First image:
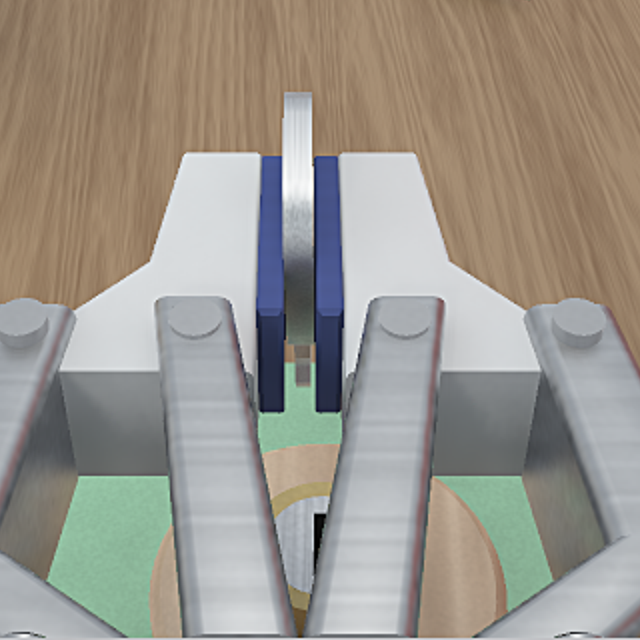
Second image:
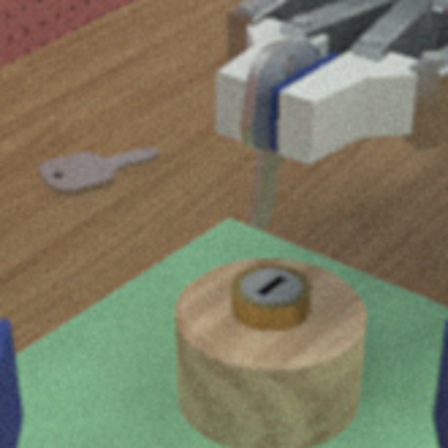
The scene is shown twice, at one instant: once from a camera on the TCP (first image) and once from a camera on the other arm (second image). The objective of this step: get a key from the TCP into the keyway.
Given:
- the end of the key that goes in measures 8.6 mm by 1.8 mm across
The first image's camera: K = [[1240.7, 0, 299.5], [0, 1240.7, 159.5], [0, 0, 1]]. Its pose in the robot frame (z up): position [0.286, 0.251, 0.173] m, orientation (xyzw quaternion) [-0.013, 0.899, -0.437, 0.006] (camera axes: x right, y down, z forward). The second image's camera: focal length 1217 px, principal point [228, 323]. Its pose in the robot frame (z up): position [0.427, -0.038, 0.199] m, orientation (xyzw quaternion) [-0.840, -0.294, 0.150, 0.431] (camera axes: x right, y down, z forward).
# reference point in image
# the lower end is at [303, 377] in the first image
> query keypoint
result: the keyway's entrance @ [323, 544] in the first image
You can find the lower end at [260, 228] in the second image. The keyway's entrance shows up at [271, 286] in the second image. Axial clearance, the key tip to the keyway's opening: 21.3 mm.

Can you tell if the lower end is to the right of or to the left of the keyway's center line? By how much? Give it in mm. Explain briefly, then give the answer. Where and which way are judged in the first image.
Lower end at [303, 377], keyway at [323, 544]
Gap along the axis ≈ 21.3 mm
Pushed straight in, it lands at [303, 486]
Its miss has a component of 21.0 px left
Scale that way ≈ 7.7 px/mm
Offset = 21.0 / 7.7 = 2.7 mm
So: left, 2.7 mm
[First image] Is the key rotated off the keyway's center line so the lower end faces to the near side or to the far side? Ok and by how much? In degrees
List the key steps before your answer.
Lower end at [303, 377]
30 mm back along its center line: [299, 224]
If it were straight, that would be at [304, 188]
The difference has a component of 32.9 px to the near side
At about 6.13 px/mm, that's 32.9 / 6.13 = 5.4 mm
Its back end leans asin(5.4 / 30) = 10° that way, so its lower end points to the far side
So: far side, 10°
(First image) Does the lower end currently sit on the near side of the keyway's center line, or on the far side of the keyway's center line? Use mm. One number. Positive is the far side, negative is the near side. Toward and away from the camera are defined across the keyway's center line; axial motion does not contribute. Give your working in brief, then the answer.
The first image: lower end at [303, 377], keyway at [323, 544]
The second image: lower end at [260, 228], keyway at [271, 286]
Let g be the gap along the axis, d the offset away from the first image's camera, and s the offset to the right in the first image
s ≈ -2.7 mm
In the first image it looks 19.3 mm out along the axis: 0.57 g + 0.82 d + 0.01 s = 19.3
In the second image it looks 12.8 mm out along the axis: 0.83 g - 0.46 d + 0.32 s = 12.8
Solving: g = 21.3 mm, d = 8.8 mm
So: 8.8
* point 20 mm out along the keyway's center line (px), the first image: [325, 442]
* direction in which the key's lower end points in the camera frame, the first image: [0.02, 0.66, 0.75]
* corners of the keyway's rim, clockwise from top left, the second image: [255, 292], [278, 275], [287, 279], [263, 296]
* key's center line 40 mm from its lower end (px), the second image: [285, 52]
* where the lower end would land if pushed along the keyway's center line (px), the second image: [258, 306]
